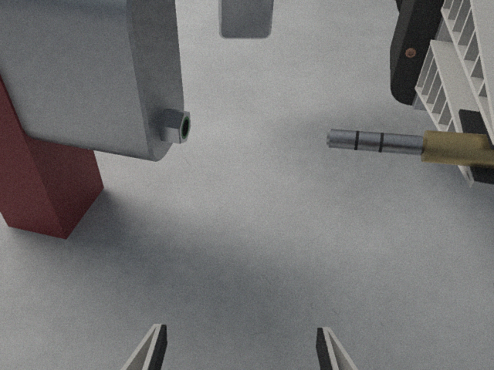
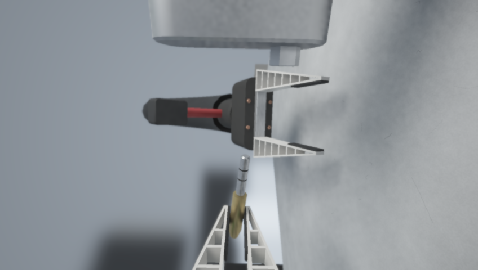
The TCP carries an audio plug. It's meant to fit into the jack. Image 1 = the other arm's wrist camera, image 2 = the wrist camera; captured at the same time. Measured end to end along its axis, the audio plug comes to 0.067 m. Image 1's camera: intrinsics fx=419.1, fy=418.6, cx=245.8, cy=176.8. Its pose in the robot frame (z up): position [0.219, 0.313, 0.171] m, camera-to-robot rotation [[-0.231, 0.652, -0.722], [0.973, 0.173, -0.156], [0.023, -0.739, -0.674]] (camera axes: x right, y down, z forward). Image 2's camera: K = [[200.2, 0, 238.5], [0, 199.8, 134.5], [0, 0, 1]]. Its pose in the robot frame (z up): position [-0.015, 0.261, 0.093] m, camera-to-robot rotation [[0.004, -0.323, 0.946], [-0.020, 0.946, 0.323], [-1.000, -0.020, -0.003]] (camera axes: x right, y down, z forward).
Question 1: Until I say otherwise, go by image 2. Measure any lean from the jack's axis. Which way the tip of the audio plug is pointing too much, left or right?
It points too much to the right.
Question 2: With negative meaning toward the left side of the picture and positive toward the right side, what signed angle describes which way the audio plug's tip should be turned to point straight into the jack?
-6°
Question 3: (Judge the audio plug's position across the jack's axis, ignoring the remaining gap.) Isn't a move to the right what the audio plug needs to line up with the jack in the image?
Yes
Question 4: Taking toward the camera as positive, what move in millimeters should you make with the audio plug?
12.3 mm
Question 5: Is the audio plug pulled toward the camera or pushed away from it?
pushed
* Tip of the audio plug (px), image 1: [327, 138]
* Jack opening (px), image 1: [185, 127]
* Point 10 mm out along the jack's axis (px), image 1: [209, 131]
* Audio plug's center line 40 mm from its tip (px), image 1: [458, 149]
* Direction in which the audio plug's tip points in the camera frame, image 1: [-0.97, -0.11, 0.23]
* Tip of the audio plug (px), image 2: [245, 155]
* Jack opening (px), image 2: [283, 66]
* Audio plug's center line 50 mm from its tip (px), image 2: [236, 216]
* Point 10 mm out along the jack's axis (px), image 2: [282, 86]
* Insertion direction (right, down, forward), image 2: [0.02, -0.94, -0.33]
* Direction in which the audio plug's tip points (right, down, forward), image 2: [0.12, -0.94, -0.33]
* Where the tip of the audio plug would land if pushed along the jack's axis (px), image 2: [248, 65]
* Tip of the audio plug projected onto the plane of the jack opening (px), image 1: [167, 112]
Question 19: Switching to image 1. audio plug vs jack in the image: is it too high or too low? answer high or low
high
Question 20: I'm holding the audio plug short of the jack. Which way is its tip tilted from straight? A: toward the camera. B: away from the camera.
B
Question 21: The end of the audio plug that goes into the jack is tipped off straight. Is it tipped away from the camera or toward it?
away
